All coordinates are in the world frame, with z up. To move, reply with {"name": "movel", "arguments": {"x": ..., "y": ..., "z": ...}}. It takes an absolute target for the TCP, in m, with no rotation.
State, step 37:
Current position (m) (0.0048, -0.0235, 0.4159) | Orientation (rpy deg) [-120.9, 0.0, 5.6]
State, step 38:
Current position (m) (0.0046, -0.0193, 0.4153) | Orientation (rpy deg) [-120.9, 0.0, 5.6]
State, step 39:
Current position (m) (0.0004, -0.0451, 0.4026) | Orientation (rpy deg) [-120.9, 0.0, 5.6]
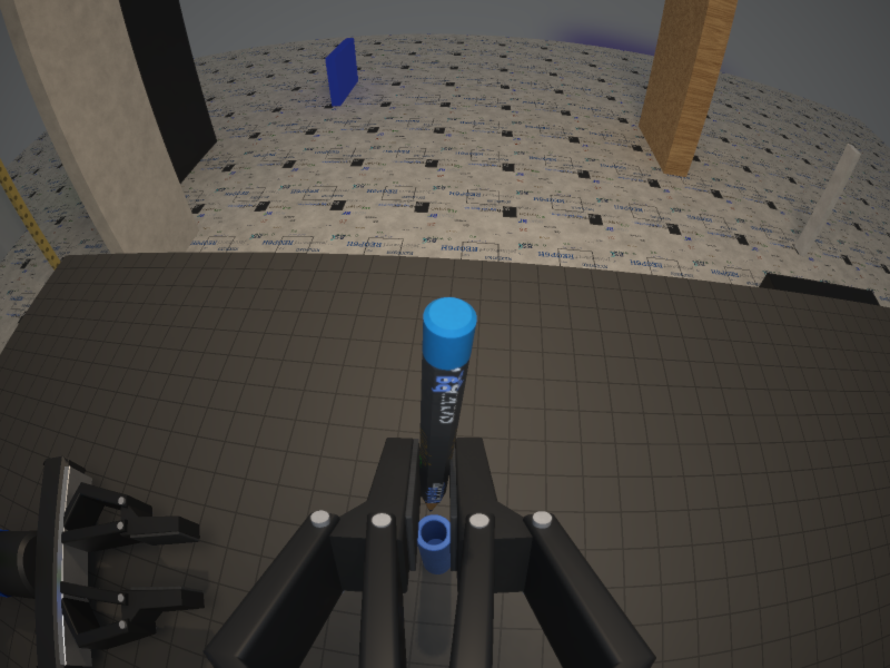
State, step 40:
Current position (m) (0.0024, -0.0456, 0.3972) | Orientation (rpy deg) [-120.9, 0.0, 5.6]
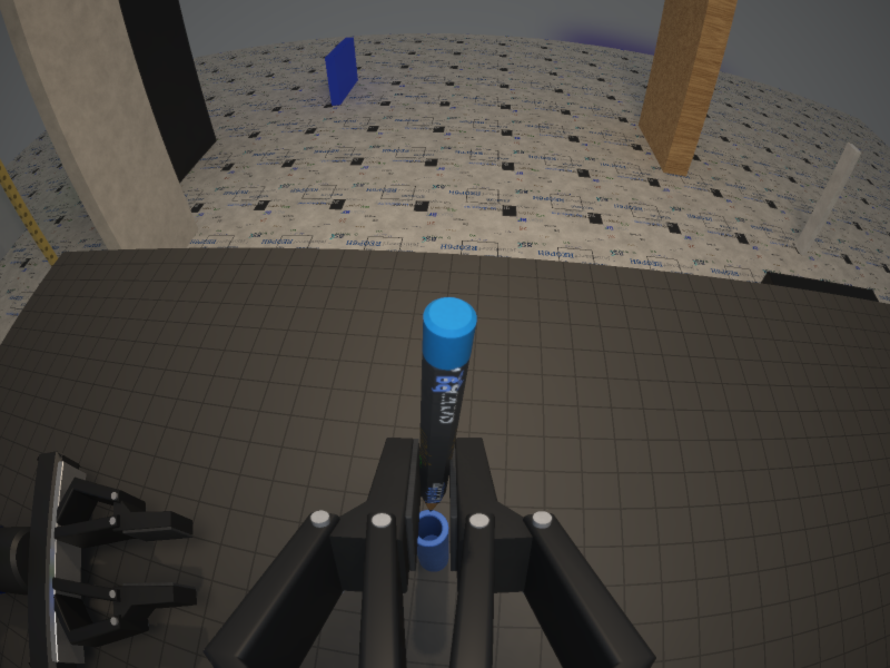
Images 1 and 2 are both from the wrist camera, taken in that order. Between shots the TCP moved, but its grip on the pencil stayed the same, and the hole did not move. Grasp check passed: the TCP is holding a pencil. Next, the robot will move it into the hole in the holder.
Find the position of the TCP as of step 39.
(0.0004, -0.0451, 0.4026)

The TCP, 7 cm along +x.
{"name": "movel", "arguments": {"x": 0.0724, "y": -0.0456, "z": 0.3972}}
